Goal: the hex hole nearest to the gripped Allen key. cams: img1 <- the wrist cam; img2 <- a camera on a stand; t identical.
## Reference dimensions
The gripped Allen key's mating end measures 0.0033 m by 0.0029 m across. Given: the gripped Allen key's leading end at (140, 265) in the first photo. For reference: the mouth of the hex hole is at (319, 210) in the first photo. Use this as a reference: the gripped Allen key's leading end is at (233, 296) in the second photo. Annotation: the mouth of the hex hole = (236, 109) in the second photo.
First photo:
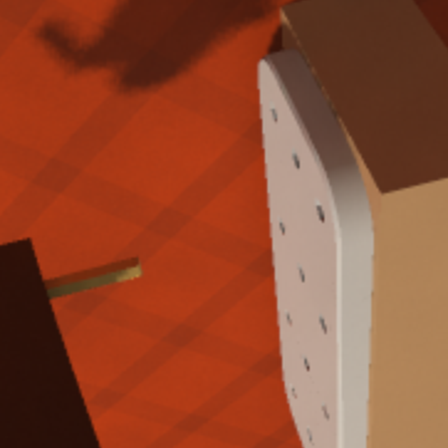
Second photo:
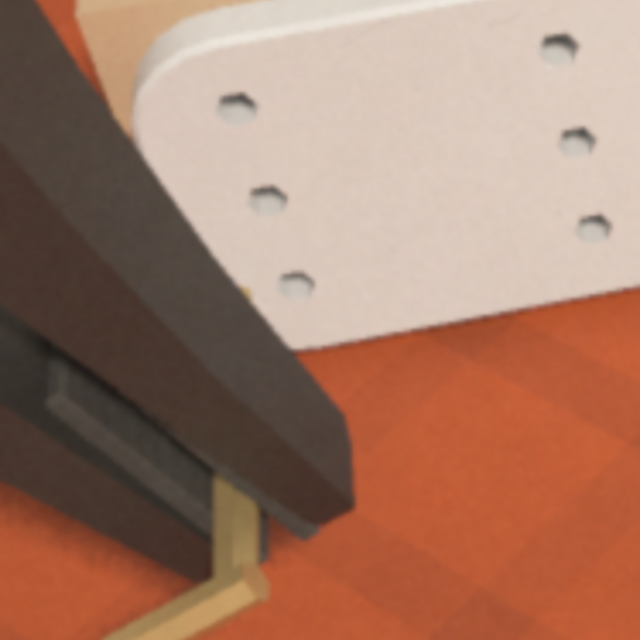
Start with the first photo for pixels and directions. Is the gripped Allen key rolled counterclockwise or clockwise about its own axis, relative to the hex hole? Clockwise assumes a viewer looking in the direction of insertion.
Counterclockwise

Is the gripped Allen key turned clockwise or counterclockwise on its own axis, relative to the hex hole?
Counterclockwise

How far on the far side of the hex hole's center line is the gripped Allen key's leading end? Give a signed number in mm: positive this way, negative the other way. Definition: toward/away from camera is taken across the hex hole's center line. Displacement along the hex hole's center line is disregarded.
-1.2
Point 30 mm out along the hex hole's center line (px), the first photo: (119, 260)
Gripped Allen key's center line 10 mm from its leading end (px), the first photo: (74, 282)
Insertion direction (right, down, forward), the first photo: [0.96, -0.25, -0.08]
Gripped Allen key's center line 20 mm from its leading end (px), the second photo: (235, 476)
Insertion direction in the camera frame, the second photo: [-0.18, -0.68, 0.72]
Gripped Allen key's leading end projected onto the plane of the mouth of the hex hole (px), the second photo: (231, 92)
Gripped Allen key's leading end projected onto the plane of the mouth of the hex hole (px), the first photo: (324, 220)
